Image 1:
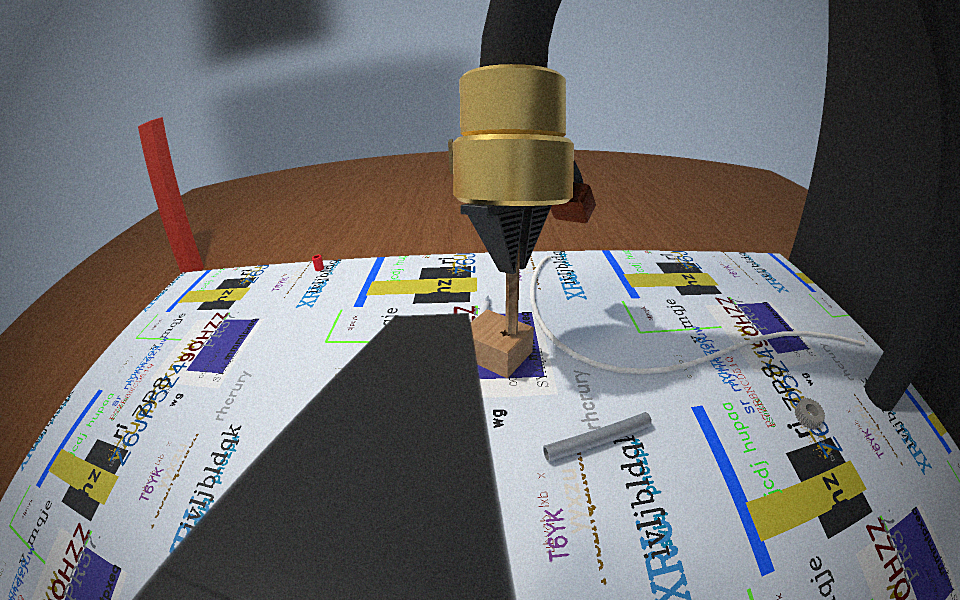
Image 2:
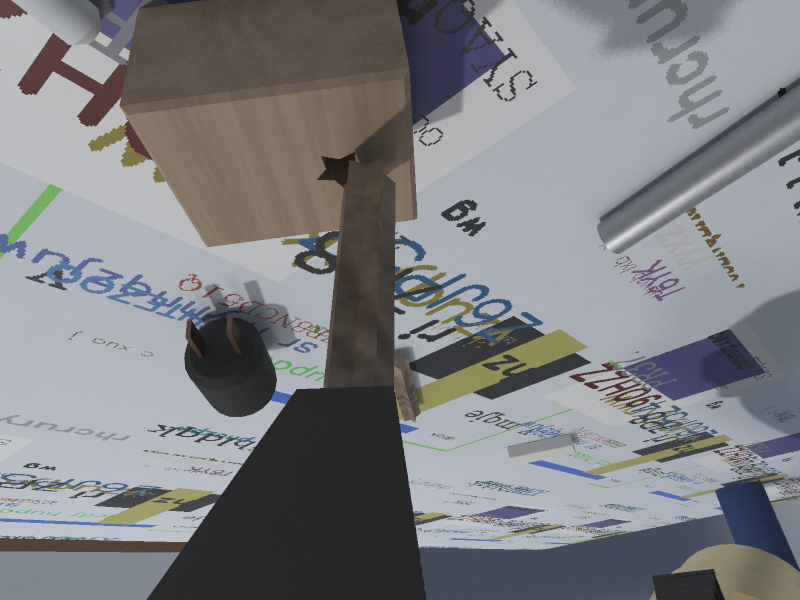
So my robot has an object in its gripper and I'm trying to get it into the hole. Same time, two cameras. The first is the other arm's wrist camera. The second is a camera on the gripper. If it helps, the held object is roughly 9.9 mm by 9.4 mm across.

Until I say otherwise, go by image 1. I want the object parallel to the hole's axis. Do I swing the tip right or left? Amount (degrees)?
0°
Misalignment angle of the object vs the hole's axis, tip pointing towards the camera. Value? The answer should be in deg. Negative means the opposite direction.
12
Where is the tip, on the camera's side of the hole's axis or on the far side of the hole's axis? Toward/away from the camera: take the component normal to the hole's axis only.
camera's side
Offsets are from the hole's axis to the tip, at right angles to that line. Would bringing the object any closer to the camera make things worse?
Yes
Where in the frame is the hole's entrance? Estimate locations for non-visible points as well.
x=506, y=333
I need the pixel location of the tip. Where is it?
x=511, y=332
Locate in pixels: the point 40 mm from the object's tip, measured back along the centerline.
x=512, y=283
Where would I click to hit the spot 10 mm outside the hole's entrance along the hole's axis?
x=506, y=323
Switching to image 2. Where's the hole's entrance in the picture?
x=341, y=170
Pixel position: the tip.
x=368, y=177
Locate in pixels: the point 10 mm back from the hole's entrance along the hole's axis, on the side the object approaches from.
x=345, y=211
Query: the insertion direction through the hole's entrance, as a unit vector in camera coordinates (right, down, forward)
[-0.12, -0.86, 0.50]
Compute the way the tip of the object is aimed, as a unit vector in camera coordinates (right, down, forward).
[0.00, -0.76, 0.64]
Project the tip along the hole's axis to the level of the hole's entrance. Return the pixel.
x=367, y=165
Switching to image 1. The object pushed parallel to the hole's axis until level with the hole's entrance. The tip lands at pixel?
x=511, y=335
